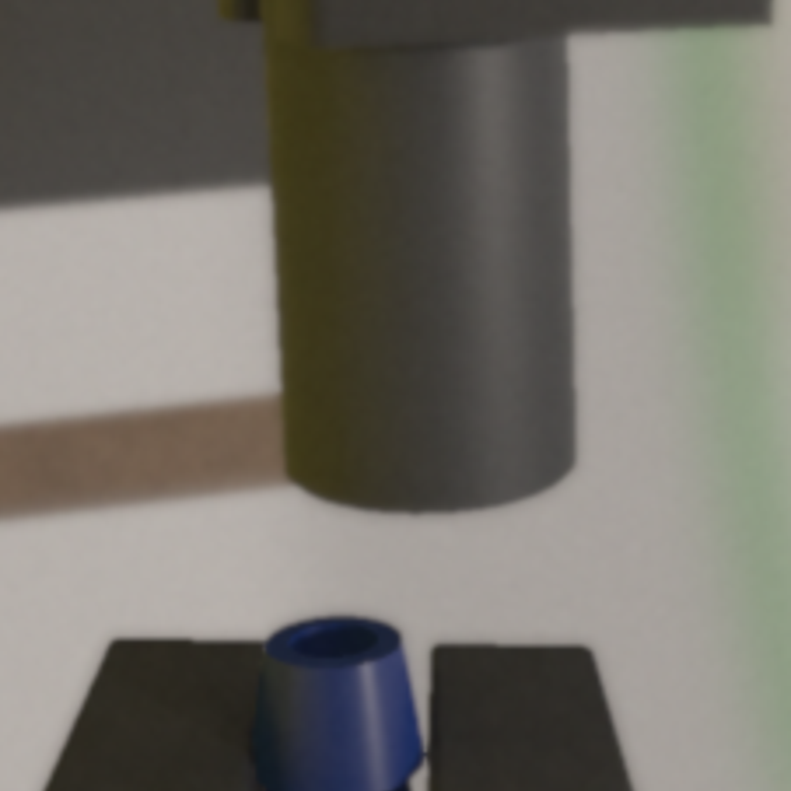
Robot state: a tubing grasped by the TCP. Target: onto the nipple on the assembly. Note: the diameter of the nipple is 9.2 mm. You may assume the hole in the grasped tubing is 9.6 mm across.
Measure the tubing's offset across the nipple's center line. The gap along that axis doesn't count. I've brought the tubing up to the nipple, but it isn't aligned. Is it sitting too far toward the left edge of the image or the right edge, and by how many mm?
The right edge, 5.1 mm
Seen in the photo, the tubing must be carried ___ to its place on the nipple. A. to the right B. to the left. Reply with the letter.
B
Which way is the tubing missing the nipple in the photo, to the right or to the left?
It's missing it to the right.
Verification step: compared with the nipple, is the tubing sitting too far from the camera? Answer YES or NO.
NO
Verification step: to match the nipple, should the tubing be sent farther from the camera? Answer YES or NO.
YES
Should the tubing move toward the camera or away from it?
away
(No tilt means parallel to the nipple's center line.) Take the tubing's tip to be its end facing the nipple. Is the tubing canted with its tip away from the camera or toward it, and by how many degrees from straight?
Tip away from the camera, 3°
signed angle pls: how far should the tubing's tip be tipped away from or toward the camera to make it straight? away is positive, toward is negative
-3°
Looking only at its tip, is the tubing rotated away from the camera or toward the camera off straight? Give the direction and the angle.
Away from the camera, 3°
